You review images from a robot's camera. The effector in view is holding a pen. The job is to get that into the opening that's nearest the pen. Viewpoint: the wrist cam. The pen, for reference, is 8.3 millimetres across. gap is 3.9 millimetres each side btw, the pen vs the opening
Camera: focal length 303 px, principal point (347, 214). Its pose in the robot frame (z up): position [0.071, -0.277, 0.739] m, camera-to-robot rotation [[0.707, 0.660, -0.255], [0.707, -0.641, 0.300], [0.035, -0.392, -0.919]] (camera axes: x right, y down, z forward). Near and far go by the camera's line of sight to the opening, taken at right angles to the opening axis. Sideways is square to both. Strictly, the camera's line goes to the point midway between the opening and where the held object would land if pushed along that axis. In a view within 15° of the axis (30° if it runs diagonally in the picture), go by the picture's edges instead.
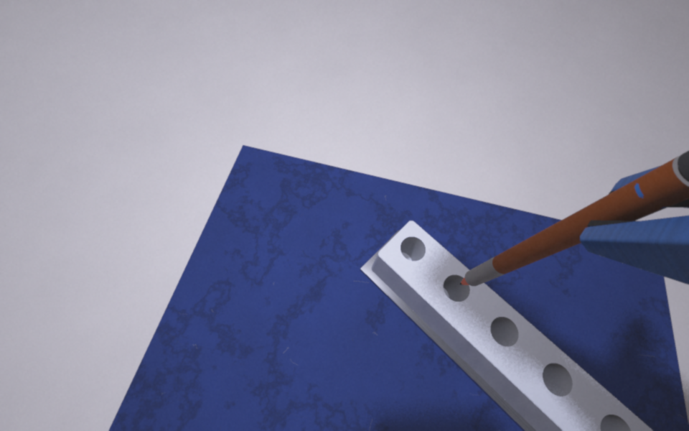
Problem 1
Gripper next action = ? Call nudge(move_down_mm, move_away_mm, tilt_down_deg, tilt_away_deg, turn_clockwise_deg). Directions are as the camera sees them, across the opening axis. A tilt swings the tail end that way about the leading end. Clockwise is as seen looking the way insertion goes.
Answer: nudge(1.0, 0.7, 0, 0, 0)
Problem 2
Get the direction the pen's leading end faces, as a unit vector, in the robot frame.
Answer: [0.00, 0.00, -1.00]
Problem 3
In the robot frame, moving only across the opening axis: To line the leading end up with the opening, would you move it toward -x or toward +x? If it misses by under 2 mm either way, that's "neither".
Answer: neither
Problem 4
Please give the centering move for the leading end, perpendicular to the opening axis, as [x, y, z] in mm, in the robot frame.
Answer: [1.2, 0.2, 0.0]
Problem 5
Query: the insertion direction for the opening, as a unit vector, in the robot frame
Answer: [0.00, 0.00, -1.00]
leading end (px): (460, 284)
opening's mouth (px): (456, 288)
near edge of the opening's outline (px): (445, 293)
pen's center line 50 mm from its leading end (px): (505, 262)
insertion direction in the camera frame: [-0.03, 0.39, 0.92]
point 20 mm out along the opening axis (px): (470, 281)
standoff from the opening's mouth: 9.1 mm
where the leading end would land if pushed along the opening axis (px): (454, 286)
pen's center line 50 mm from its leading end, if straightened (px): (505, 262)
